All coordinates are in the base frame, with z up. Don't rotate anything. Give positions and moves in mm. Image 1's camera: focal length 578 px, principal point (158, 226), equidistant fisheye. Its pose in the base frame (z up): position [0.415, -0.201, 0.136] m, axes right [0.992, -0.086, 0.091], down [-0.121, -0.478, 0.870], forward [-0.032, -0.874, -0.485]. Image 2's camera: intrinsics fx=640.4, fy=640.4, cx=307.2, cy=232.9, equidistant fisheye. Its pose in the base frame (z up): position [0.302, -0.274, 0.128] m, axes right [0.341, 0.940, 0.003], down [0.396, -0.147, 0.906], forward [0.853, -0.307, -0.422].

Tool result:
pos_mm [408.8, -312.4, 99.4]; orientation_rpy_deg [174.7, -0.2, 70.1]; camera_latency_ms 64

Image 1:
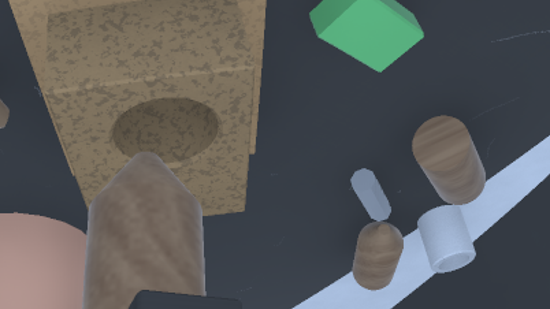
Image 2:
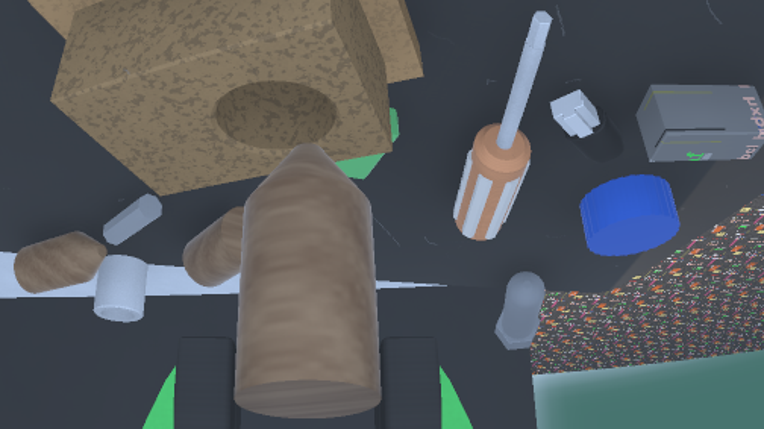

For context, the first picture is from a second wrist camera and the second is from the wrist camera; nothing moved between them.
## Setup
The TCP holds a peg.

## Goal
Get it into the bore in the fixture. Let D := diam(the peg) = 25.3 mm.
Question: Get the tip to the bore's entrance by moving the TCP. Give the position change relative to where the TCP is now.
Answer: [5.4, -9.9, -14.0]

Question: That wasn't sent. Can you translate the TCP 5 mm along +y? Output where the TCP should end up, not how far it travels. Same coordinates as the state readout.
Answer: [408.8, -307.4, 99.4]
